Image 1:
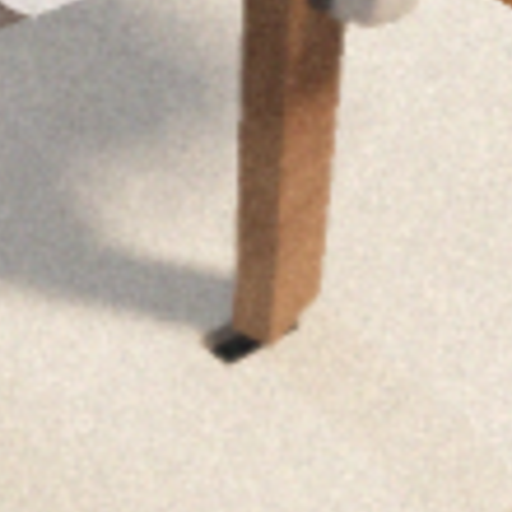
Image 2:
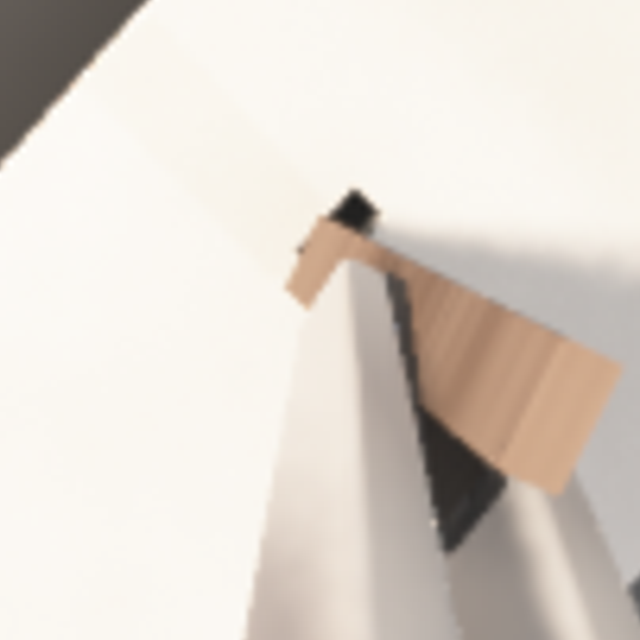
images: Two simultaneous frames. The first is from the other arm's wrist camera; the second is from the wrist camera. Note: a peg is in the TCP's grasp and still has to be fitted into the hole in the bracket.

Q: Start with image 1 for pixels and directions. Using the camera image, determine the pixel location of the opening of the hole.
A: (247, 331)
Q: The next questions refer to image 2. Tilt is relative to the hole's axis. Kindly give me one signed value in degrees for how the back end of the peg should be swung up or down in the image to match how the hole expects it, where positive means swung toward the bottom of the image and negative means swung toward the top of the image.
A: +7°
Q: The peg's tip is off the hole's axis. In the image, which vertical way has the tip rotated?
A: Down
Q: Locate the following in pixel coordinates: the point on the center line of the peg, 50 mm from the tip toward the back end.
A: (442, 340)
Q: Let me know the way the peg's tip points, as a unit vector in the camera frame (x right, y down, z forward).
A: [-0.20, -0.15, 0.97]
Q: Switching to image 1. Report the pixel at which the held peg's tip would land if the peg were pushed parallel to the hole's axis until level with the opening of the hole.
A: (277, 315)
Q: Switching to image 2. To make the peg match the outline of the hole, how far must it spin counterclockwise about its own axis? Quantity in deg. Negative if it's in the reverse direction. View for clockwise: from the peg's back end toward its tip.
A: -15
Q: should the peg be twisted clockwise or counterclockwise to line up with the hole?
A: clockwise
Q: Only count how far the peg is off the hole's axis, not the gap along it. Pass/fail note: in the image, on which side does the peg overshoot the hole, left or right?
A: Left
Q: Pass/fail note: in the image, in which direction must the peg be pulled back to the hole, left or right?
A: Right
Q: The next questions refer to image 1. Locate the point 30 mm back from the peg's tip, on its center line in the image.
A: (291, 88)
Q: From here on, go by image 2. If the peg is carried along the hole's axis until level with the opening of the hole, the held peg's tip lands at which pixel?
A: (318, 259)
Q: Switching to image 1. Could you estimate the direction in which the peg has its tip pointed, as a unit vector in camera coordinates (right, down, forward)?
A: [-0.02, 0.58, 0.81]
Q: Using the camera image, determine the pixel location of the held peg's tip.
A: (277, 309)
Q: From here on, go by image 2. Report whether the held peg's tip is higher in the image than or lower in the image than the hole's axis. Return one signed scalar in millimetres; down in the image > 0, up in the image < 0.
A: 3
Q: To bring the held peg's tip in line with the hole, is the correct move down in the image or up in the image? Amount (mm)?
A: up, 3 mm
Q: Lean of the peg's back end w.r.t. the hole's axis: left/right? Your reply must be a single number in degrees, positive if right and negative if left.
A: 0
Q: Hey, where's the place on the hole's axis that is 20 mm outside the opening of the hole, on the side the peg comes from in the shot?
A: (384, 276)
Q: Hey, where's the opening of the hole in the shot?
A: (341, 232)
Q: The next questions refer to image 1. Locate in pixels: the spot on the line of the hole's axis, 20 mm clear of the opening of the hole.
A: (255, 178)
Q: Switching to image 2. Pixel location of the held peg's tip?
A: (319, 261)
